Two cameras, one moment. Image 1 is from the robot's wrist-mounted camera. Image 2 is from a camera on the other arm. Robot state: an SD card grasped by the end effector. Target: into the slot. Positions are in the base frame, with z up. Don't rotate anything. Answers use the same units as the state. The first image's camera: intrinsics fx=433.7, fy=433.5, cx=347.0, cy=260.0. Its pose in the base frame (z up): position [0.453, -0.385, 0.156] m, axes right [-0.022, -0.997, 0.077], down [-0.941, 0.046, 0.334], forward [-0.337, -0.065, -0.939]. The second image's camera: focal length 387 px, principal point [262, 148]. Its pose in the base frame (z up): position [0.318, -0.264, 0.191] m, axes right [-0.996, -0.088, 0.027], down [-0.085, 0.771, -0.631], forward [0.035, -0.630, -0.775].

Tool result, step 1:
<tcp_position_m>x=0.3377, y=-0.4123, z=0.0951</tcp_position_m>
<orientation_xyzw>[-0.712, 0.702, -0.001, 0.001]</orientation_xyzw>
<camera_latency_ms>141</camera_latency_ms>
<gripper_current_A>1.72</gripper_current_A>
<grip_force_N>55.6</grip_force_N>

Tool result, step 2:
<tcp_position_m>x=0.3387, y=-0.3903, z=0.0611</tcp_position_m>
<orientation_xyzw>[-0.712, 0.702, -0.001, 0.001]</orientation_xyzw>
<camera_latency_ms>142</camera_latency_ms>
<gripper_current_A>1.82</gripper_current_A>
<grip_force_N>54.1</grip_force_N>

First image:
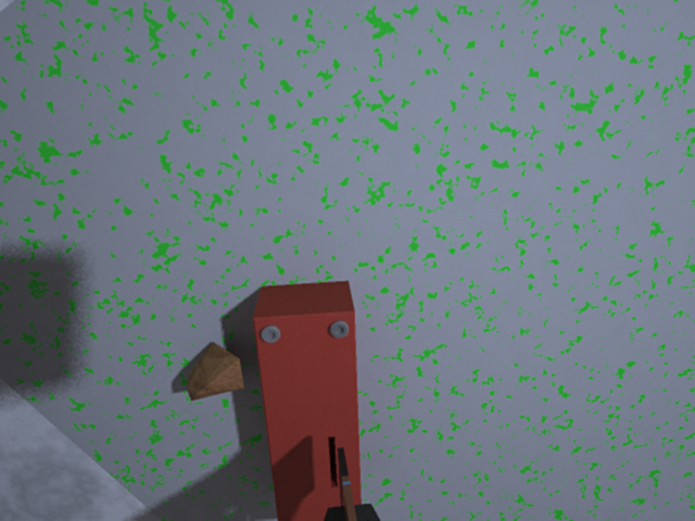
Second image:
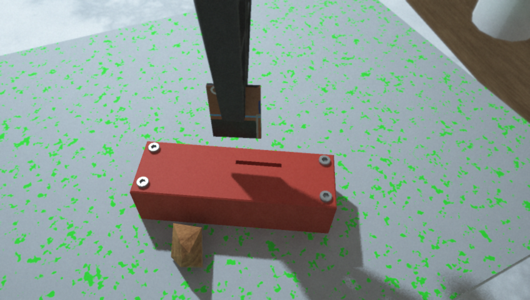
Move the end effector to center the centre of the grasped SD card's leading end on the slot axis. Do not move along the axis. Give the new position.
x=0.3276, y=-0.3878, z=0.0611
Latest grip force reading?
54.1 N
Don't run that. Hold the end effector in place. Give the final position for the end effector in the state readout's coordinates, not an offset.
x=0.3387, y=-0.3903, z=0.0611
